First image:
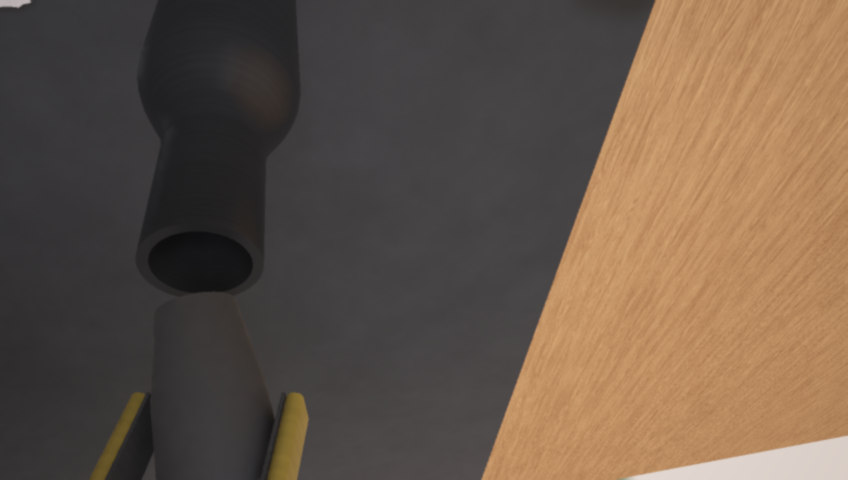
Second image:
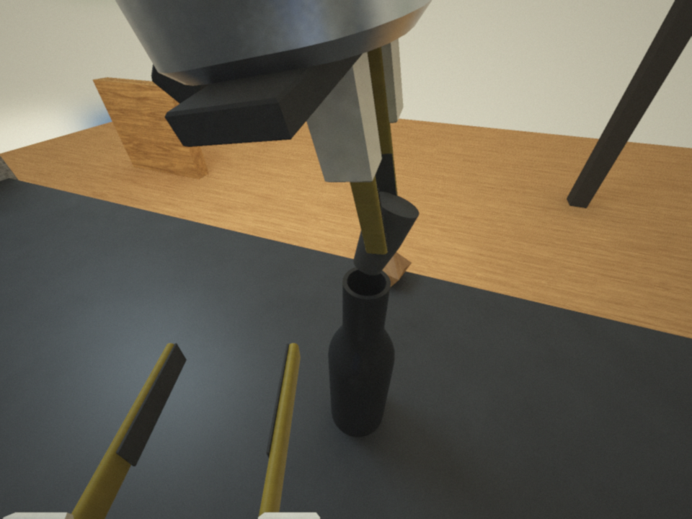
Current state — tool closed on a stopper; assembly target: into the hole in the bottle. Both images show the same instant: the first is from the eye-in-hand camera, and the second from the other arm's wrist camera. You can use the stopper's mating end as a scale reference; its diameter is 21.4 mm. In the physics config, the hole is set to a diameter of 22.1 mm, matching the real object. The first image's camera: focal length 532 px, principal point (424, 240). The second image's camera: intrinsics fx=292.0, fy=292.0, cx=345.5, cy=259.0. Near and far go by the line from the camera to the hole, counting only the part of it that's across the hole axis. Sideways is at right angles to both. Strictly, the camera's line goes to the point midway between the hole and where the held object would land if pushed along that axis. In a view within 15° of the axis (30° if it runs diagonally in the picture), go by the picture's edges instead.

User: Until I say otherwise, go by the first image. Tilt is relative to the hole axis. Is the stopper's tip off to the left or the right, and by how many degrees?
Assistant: The left, 13.7°

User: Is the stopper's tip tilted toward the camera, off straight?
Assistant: Yes.
